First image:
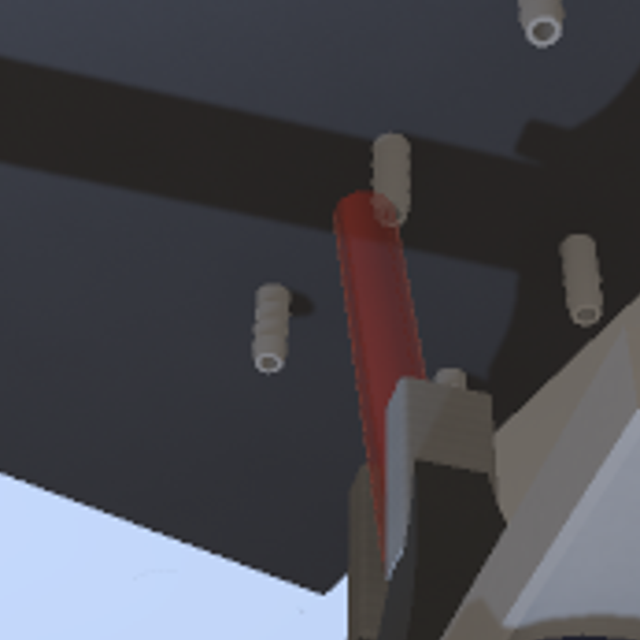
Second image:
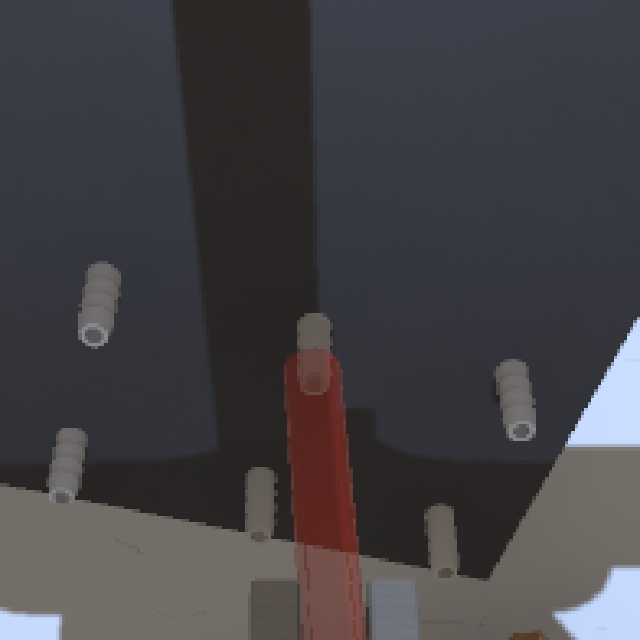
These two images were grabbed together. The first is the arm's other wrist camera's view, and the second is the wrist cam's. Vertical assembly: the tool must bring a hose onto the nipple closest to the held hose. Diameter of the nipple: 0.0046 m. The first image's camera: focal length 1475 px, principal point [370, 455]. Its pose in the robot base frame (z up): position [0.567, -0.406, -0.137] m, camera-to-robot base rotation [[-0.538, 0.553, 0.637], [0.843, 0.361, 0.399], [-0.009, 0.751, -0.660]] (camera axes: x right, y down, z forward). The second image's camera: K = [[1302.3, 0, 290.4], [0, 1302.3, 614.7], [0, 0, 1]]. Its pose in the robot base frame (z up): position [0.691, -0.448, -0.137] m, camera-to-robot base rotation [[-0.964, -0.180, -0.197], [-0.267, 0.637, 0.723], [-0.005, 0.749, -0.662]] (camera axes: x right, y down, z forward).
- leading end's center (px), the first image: [364, 214]
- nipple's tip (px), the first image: [391, 215]
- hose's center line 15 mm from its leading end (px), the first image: [378, 300]
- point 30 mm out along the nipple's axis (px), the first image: [391, 403]
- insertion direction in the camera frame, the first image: [0.01, -0.75, 0.66]
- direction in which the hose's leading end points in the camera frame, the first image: [-0.11, -0.73, 0.67]
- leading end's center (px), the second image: [311, 367]
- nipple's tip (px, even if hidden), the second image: [314, 385]
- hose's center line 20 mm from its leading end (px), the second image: [321, 486]
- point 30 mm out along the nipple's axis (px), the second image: [316, 550]
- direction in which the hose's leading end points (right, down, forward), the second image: [-0.05, -0.81, 0.58]
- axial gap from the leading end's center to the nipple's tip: 1 mm
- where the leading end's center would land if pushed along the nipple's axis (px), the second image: [311, 365]
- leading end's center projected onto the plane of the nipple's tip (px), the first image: [364, 211]
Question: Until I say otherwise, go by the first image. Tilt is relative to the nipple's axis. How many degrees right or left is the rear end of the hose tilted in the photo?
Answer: 7° right.
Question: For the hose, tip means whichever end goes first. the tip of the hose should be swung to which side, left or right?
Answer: right
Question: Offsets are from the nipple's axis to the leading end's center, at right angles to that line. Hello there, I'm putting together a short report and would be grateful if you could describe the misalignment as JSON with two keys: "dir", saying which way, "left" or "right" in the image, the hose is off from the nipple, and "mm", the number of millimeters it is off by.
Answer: {"dir": "left", "mm": 3}
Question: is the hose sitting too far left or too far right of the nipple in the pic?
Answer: too far left
